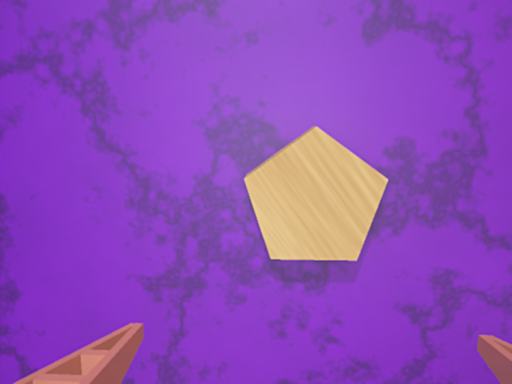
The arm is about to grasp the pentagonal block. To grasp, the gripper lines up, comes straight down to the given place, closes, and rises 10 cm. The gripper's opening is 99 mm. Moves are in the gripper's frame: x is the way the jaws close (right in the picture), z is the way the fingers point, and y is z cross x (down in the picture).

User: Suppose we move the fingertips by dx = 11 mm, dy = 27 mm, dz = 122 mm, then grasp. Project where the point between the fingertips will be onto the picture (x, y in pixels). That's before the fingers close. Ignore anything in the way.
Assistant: [308, 272]

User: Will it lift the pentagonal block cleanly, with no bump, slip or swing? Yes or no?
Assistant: No
